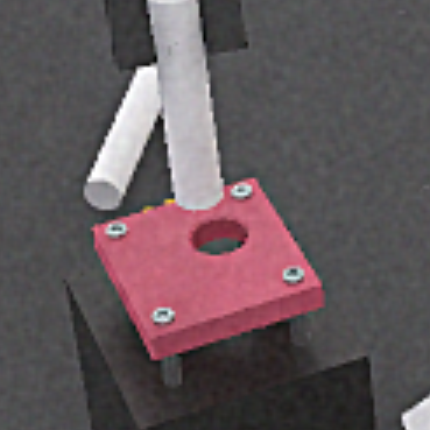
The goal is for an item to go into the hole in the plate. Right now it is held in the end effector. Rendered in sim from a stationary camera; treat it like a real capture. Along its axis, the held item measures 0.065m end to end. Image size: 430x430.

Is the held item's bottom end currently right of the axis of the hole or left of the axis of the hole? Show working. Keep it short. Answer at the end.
Leading end at [198, 195], hole at [219, 234]
Gap along the axis ≈ 17.5 mm
Pushed straight in, it lands at [206, 247]
Its miss has a component of 14.5 px left
Scale that way ≈ 3.78 px/mm
Offset = 14.5 / 3.78 = 3.8 mm
Final answer: left

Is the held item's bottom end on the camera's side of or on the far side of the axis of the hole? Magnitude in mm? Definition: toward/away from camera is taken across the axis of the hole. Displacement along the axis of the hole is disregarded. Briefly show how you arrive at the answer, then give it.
Leading end at [198, 195], hole at [219, 234]
Gap along the axis ≈ 17.5 mm
Pushed straight in, it lands at [206, 247]
Its miss has a component of 11.0 px towards the camera
Scale that way ≈ 2.38 px/mm
Offset = 11.0 / 2.38 = 4.6 mm
Final answer: camera's side, 4.6 mm
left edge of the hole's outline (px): [190, 238]
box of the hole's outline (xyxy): [190, 216, 247, 252]
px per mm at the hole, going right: 3.8
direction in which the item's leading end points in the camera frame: [0.11, 0.83, 0.54]
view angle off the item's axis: 52 deg
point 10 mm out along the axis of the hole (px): [215, 205]
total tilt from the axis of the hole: 0 deg
